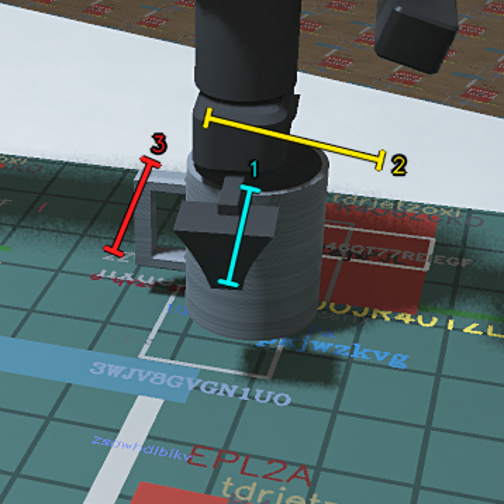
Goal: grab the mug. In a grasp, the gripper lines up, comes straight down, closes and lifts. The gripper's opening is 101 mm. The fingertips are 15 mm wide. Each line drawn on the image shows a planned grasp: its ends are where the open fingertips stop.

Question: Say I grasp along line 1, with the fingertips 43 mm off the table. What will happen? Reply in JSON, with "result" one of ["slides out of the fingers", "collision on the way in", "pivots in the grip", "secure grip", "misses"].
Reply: {"result": "secure grip"}
